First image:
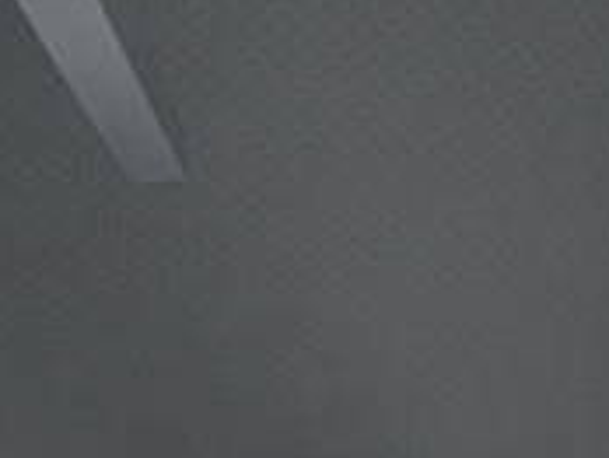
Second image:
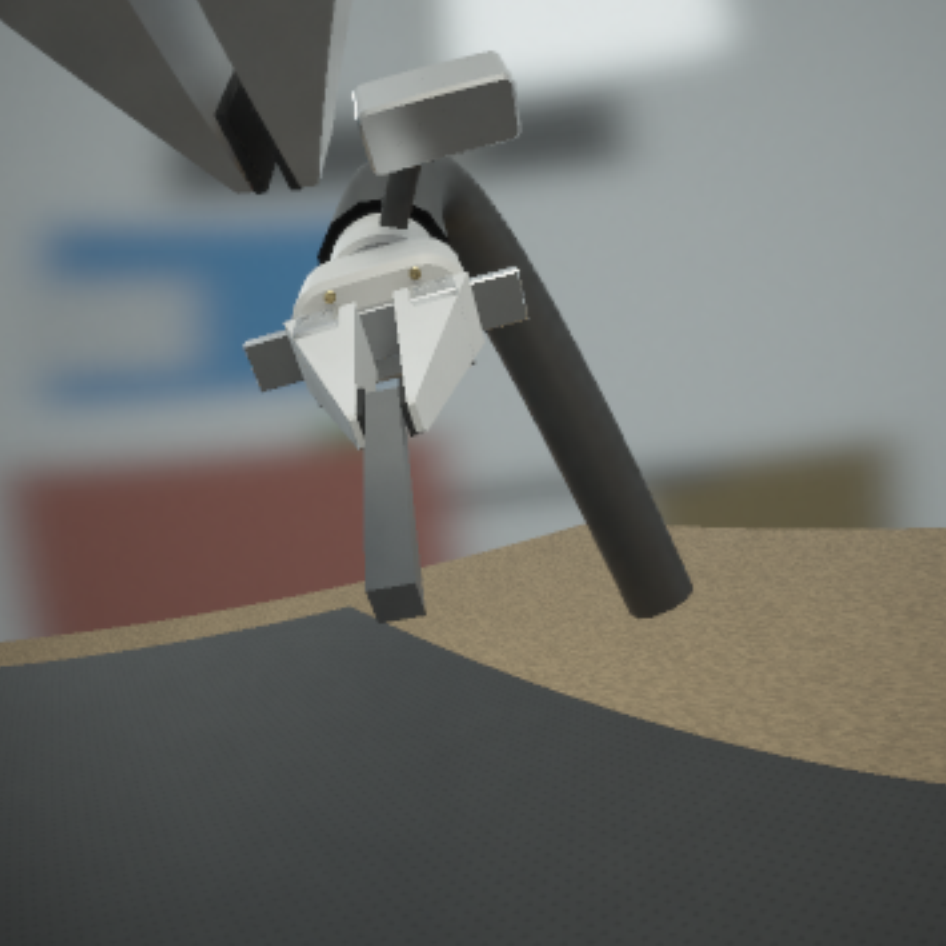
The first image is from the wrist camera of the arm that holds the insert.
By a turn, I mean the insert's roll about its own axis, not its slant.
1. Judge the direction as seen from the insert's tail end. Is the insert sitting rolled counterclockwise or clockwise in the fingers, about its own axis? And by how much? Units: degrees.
5 degrees counterclockwise

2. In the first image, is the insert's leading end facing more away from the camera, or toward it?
away

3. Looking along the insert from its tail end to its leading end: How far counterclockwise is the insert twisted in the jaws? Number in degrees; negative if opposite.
5
